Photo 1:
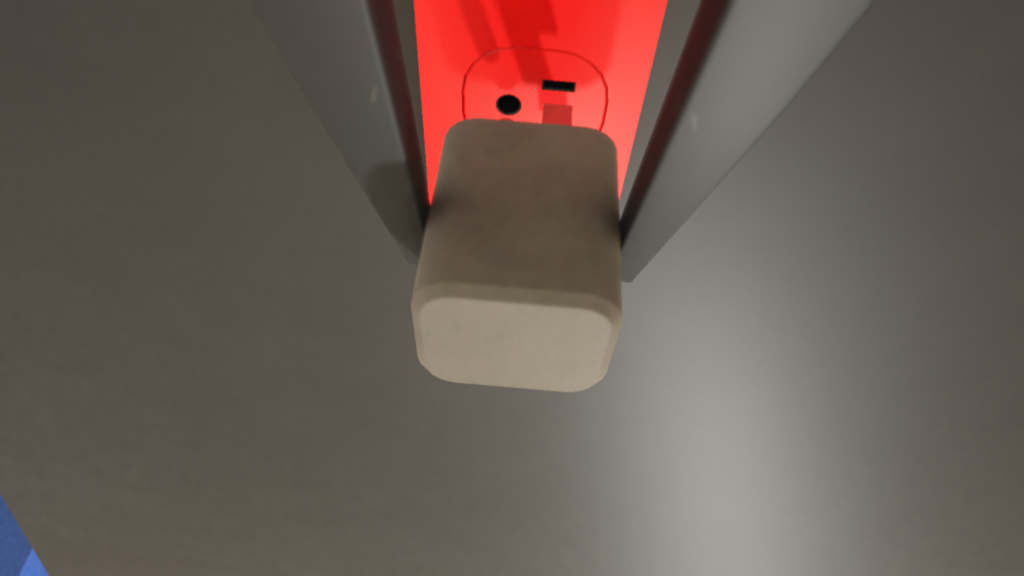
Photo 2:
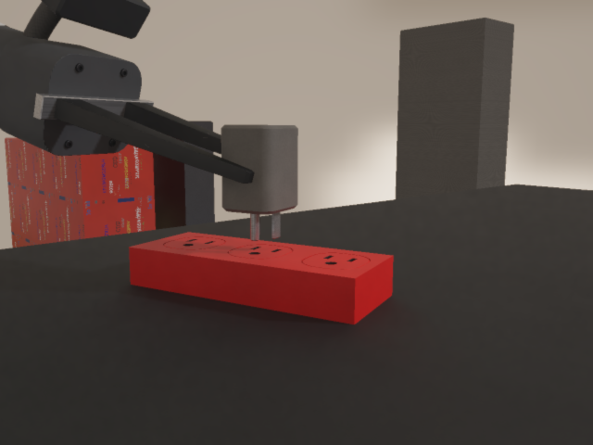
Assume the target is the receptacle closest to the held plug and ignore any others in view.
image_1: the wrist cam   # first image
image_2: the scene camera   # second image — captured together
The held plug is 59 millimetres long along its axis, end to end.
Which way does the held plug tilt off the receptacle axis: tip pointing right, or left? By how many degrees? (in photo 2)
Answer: 0°
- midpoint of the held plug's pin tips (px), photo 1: [532, 126]
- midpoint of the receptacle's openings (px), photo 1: [533, 107]
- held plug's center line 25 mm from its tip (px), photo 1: [525, 207]
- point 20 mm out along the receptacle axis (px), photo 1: [528, 166]
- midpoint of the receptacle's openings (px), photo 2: [260, 251]
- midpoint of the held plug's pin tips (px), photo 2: [260, 238]
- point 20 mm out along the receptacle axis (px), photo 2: [260, 213]
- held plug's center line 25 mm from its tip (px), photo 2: [260, 191]
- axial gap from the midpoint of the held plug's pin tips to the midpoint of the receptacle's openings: 7 mm
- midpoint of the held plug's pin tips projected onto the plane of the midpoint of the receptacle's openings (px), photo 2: [260, 251]
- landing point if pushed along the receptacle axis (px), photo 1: [533, 107]
